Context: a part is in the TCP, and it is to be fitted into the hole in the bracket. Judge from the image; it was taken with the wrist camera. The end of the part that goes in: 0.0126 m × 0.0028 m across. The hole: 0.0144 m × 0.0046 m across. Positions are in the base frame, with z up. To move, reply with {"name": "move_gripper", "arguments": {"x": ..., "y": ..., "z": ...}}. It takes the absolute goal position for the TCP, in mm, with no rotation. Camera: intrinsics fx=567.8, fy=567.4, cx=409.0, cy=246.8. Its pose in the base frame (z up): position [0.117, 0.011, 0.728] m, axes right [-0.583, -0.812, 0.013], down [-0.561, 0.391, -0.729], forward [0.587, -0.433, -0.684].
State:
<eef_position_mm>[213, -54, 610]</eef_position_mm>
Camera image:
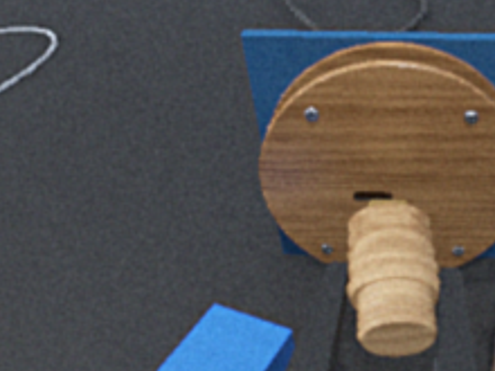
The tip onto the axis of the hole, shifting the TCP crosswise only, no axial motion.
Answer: {"name": "move_gripper", "arguments": {"x": 216, "y": -49, "z": 604}}
